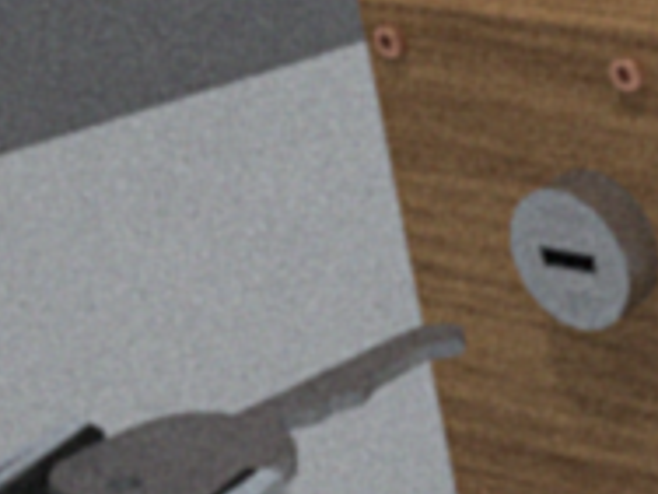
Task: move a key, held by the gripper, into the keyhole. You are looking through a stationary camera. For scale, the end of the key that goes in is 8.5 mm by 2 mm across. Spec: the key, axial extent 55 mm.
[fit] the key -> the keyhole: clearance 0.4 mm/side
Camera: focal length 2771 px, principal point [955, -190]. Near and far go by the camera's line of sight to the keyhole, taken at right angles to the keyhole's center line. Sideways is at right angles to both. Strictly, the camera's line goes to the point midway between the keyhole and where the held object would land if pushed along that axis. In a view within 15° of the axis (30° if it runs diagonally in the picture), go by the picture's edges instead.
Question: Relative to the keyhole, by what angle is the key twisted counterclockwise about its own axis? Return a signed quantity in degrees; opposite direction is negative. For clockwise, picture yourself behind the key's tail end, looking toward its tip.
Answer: -1

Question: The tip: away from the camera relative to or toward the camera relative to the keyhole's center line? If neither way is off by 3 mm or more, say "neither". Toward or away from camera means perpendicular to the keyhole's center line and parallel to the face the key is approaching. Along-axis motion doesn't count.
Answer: neither

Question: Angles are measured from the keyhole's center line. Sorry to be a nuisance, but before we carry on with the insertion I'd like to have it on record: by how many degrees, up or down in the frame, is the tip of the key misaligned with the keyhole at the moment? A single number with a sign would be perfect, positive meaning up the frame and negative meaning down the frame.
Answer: -5°

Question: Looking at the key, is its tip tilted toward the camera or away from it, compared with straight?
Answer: away
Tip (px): [456, 332]
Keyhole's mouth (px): [568, 260]
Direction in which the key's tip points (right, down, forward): [0.56, -0.20, 0.81]
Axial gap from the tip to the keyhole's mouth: 20.6 mm
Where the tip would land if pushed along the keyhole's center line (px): [566, 259]
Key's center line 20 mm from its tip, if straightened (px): [339, 409]
